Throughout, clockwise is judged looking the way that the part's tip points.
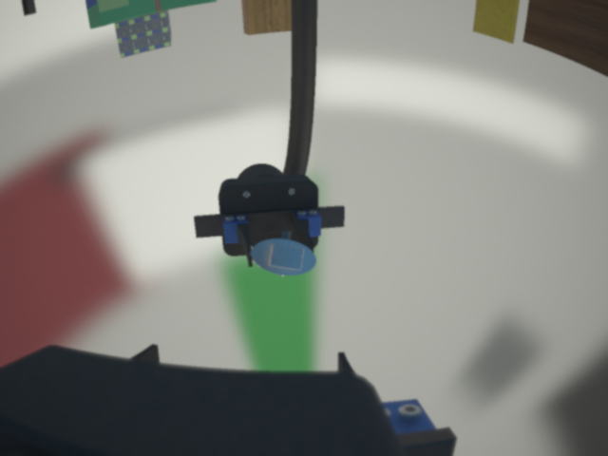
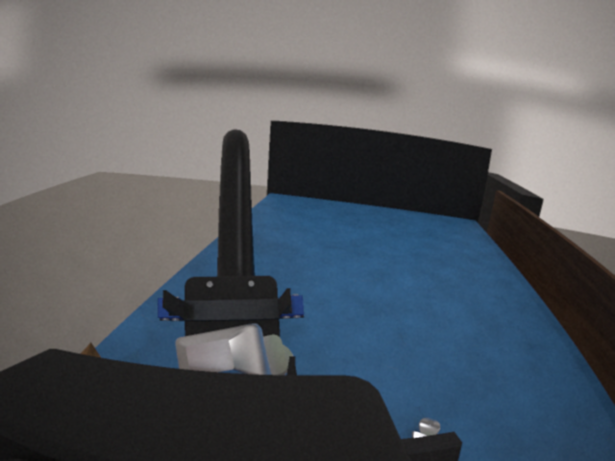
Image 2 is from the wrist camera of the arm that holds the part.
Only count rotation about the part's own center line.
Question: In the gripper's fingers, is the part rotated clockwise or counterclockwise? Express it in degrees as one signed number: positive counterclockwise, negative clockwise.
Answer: 14
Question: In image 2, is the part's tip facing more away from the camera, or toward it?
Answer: away
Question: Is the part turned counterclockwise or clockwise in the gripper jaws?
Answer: counterclockwise
